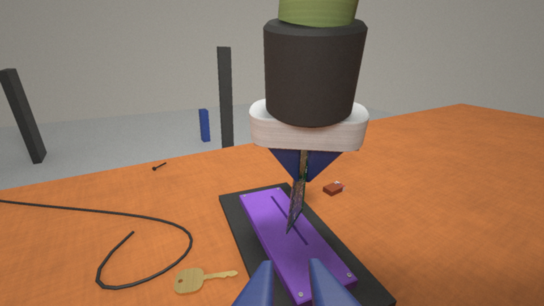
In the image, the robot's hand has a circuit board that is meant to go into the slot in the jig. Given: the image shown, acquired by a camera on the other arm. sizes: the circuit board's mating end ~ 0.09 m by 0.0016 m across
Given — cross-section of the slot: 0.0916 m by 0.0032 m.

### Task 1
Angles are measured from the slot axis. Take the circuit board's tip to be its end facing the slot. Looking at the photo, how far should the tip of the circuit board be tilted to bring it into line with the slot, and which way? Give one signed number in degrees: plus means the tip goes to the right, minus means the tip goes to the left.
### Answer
12.0°
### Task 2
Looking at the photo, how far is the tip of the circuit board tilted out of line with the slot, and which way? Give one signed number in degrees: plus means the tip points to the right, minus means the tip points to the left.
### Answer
-12.0°
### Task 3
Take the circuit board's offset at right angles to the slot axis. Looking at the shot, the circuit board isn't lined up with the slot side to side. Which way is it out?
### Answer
Right
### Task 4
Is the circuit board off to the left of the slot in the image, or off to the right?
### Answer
It's off to the right.
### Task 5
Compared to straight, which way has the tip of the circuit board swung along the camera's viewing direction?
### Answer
Away from the camera
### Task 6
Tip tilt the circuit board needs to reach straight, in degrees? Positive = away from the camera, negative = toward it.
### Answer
-25.8°
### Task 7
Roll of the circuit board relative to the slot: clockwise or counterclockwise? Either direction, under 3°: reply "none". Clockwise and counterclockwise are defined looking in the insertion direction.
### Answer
Clockwise
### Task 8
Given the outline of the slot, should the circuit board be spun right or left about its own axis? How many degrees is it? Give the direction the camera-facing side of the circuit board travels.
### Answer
Right, 30.1°
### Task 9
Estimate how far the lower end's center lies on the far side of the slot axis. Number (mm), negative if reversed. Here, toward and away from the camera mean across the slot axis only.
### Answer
-5.0
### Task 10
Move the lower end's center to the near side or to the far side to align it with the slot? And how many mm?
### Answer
Far side, 5.0 mm
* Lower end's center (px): x=291, y=194
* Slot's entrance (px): x=286, y=216
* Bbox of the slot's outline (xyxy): [270, 195, 308, 244]
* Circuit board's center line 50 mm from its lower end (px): x=305, y=167
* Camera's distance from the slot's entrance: 29.0 cm
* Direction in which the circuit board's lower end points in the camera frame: [-0.19, 0.62, 0.76]
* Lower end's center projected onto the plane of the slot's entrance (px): x=289, y=219
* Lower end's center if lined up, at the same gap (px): x=288, y=191
